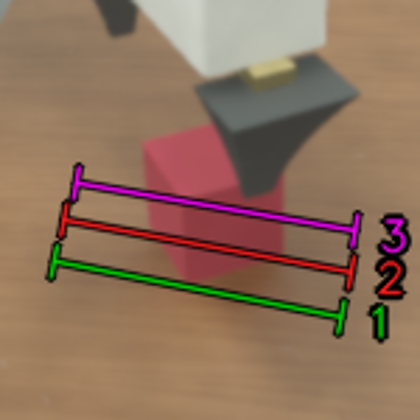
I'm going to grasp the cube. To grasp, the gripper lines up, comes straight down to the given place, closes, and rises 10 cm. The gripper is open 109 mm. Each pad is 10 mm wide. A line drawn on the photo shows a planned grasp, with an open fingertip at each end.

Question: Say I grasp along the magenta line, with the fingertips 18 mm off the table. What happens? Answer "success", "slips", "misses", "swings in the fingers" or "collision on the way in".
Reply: success
